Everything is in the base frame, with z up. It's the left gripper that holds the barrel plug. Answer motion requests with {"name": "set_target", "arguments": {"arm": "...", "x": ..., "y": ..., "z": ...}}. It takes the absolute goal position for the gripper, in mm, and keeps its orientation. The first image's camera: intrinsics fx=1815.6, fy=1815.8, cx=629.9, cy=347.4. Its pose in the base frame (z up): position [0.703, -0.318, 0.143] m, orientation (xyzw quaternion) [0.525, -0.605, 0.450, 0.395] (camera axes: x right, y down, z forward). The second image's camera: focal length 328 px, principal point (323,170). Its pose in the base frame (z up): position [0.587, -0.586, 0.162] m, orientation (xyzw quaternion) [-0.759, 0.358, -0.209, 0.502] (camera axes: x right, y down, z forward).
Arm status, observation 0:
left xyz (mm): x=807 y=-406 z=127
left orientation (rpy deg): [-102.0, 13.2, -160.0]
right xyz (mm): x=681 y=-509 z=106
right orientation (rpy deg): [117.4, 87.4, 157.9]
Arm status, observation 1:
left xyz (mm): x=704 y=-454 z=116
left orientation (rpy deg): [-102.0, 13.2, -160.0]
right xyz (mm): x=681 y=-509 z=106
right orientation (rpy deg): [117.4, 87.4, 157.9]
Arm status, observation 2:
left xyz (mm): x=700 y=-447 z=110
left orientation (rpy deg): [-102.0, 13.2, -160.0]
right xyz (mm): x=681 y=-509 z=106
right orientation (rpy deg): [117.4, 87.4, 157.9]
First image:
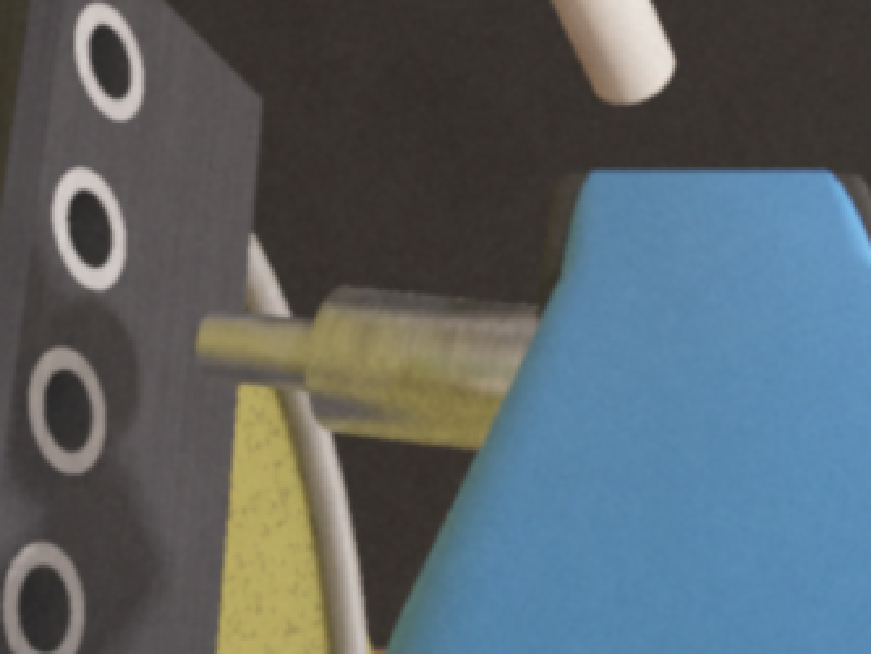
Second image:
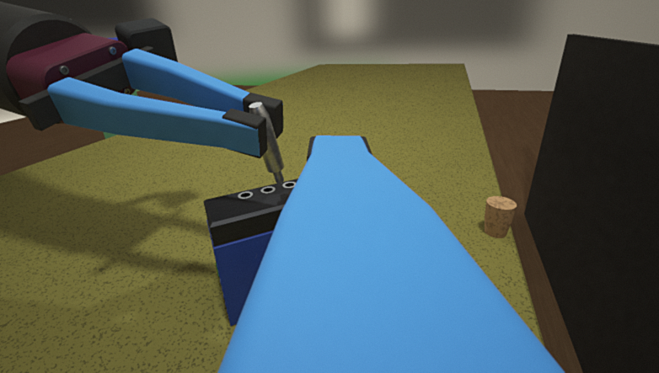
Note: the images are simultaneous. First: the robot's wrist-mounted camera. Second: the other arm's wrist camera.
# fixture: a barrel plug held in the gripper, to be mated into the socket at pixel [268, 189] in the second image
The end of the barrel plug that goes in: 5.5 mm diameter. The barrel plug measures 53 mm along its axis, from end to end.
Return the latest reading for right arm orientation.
[117.4, 87.4, 157.9]

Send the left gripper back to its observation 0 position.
{"name": "set_target", "arguments": {"arm": "left", "x": 807, "y": -406, "z": 127}}

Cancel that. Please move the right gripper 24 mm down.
{"name": "set_target", "arguments": {"arm": "right", "x": 681, "y": -509, "z": 82}}
